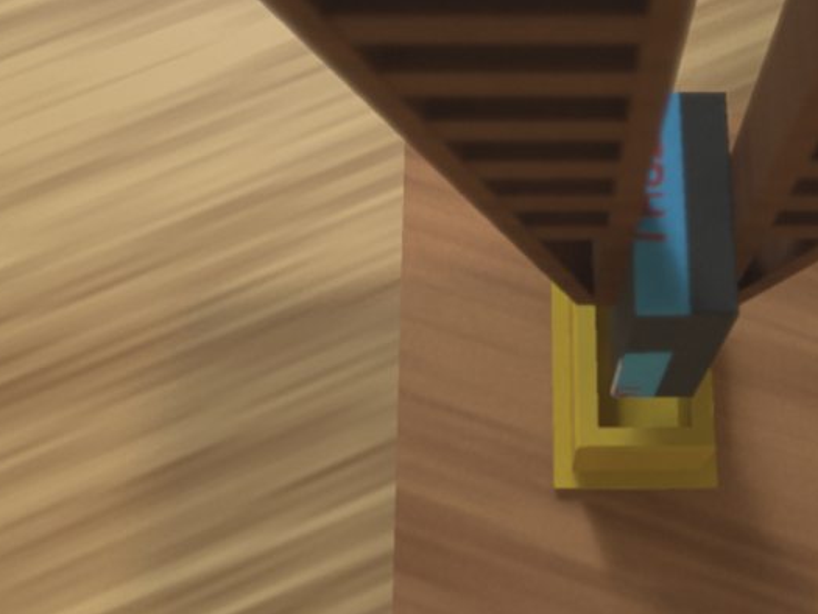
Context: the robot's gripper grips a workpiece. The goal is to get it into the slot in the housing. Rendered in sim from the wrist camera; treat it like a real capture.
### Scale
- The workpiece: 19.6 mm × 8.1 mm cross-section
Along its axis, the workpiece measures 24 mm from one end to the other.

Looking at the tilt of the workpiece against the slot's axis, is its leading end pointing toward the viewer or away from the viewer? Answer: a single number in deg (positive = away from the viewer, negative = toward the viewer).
0
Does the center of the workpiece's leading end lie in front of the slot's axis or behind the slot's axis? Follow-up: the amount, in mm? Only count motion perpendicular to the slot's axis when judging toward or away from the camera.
behind, 0.3 mm
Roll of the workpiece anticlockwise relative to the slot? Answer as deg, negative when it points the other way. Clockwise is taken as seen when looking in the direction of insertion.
0
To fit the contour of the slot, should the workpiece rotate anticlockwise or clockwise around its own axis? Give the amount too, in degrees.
0 degrees
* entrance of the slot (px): (641, 331)
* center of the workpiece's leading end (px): (648, 305)
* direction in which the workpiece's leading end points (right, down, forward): [-0.01, 0.25, 0.97]
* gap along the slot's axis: 6.7 mm
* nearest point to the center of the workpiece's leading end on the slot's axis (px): (648, 309)
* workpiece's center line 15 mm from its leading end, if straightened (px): (668, 243)
